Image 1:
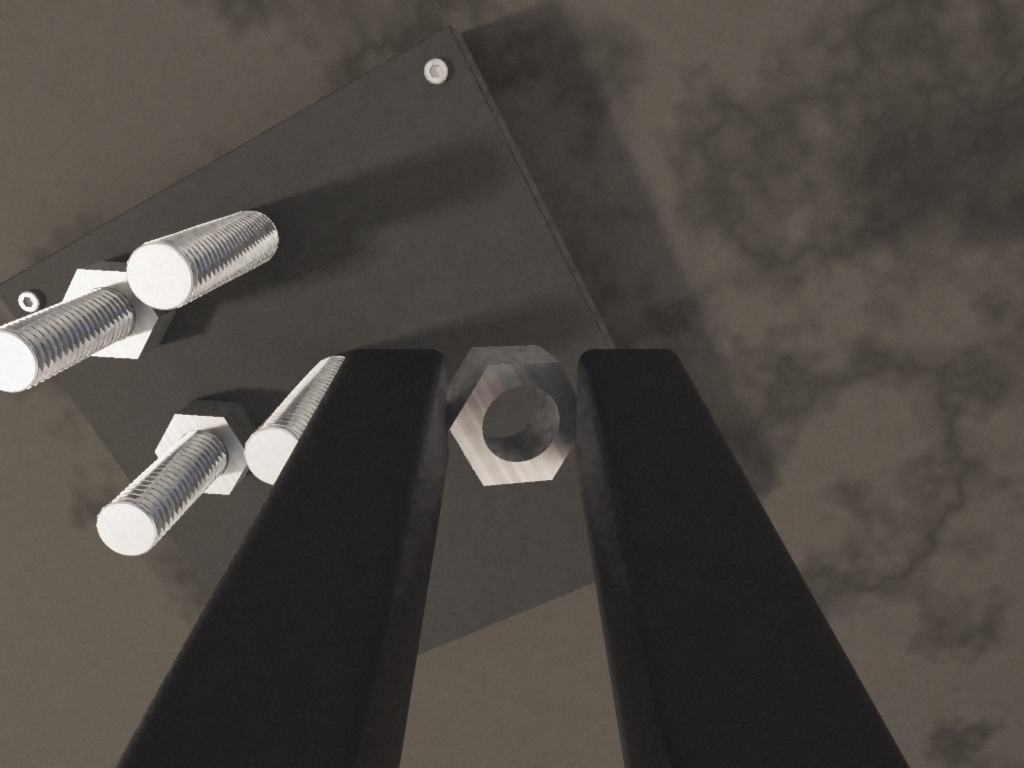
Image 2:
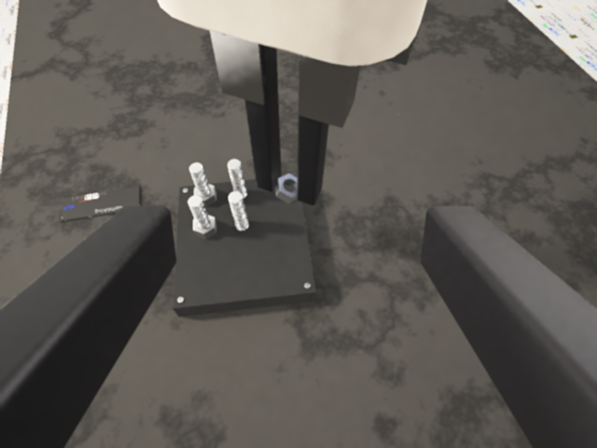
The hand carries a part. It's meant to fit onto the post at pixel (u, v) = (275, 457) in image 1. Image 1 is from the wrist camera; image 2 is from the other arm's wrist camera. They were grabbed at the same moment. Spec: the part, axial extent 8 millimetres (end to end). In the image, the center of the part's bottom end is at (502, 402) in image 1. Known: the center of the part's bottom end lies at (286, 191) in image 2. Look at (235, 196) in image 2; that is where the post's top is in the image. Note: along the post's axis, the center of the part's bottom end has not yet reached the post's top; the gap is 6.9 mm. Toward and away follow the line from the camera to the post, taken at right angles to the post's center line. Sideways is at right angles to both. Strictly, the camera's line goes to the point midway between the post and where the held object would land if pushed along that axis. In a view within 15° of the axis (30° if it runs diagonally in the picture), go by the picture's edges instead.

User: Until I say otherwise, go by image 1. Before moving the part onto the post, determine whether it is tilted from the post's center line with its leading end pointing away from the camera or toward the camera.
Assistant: away

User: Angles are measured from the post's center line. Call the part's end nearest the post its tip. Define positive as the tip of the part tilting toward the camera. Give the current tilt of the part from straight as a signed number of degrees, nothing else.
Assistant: -10

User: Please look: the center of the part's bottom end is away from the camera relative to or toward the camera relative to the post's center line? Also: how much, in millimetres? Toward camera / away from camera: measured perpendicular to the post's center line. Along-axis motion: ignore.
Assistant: 27.1 mm toward

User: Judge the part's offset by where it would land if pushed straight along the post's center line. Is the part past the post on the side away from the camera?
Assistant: No

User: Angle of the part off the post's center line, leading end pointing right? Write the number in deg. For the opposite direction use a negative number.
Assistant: -18

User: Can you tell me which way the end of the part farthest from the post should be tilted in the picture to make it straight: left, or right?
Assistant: Left

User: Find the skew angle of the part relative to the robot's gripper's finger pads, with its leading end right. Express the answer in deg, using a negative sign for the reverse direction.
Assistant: -17

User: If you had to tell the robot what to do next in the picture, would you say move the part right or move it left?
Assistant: I'd say move it left.
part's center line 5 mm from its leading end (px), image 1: (513, 415)
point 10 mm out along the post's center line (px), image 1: (252, 486)
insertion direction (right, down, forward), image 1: [0.05, -0.32, 0.95]
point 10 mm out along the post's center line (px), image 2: (233, 187)
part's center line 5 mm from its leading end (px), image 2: (288, 187)
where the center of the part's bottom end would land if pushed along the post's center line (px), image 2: (287, 197)
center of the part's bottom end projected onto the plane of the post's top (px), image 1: (505, 386)
